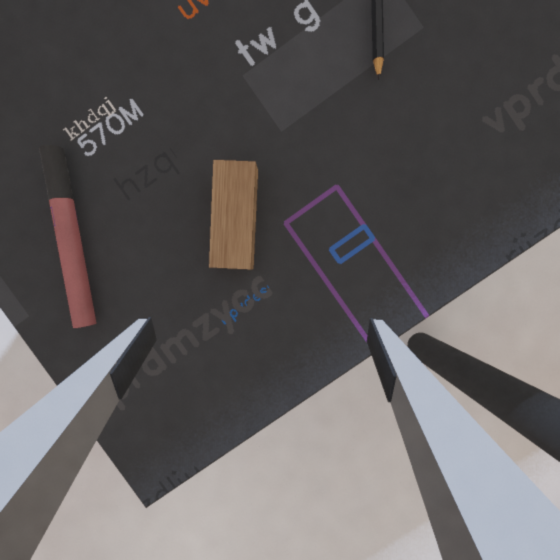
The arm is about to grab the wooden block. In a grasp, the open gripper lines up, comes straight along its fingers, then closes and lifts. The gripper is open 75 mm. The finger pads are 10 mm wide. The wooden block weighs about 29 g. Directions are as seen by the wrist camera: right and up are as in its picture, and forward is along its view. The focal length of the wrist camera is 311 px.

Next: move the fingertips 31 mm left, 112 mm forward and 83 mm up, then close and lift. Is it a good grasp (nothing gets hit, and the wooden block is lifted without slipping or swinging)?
No.

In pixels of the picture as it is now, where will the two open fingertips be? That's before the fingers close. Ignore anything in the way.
(174, 187) and (279, 186)

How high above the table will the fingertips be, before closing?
28 mm

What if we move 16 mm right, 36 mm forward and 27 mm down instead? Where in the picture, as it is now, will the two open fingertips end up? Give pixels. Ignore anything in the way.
(219, 375) and (380, 376)

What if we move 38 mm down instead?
(154, 435) and (368, 438)

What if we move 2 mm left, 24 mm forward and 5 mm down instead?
(172, 332) and (348, 333)

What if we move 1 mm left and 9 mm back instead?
(140, 333) and (373, 334)
